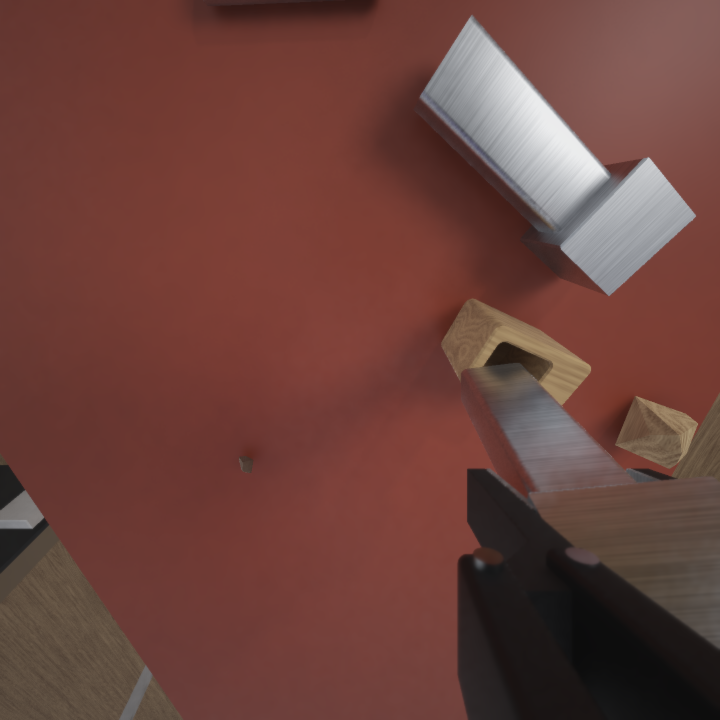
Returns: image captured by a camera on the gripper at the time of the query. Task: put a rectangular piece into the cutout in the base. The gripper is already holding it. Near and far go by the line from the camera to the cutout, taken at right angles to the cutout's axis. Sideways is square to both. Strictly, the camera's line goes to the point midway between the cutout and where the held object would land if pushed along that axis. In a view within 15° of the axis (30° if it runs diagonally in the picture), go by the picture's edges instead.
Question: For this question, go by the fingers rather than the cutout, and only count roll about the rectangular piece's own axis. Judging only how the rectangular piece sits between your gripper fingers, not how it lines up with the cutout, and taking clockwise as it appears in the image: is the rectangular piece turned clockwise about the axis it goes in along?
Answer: No

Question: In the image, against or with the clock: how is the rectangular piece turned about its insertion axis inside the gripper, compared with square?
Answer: against the clock

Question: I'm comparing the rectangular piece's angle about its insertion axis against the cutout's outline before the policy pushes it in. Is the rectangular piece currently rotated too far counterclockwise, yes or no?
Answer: Yes.

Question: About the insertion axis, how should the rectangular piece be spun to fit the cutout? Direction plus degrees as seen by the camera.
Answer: CW 32°

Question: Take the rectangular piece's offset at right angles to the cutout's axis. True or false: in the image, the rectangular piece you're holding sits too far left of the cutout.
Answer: True
